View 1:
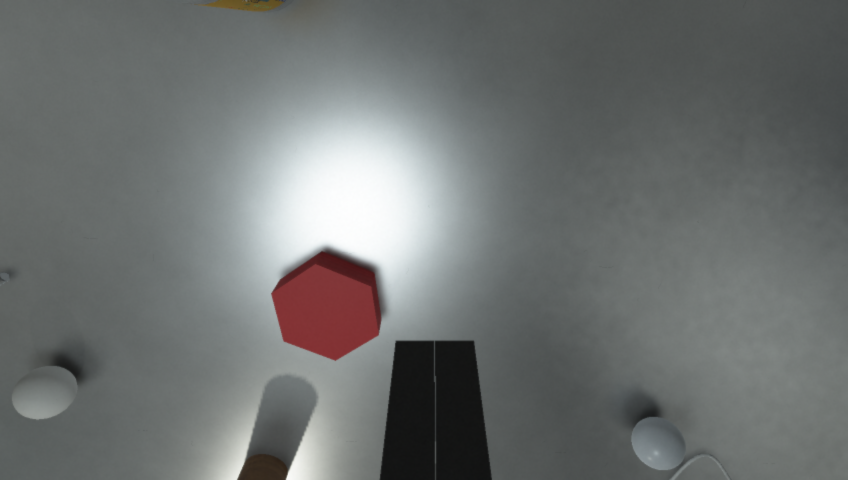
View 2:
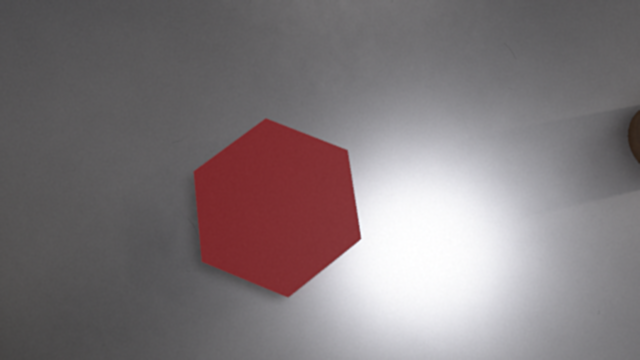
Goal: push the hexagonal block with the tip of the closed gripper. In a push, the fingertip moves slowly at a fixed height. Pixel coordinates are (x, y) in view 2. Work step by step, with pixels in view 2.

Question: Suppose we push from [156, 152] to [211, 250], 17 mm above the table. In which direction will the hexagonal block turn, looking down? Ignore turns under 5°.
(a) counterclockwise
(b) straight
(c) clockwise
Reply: Center of mass: [278, 207]
Looking along the push, its line passes 38 mm right of the center of mass.
Pushing on the right turns it counterclockwise.
Answer: a
